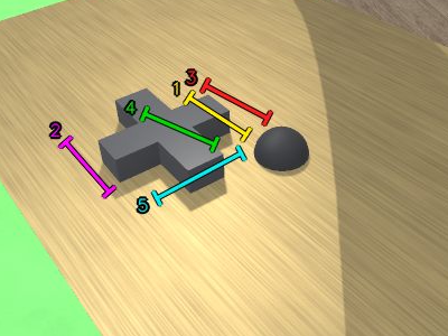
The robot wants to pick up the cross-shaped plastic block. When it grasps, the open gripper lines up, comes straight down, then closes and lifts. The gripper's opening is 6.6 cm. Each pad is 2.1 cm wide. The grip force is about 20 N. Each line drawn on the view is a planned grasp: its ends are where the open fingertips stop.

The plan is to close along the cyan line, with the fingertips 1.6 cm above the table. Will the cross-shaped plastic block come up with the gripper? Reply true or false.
true
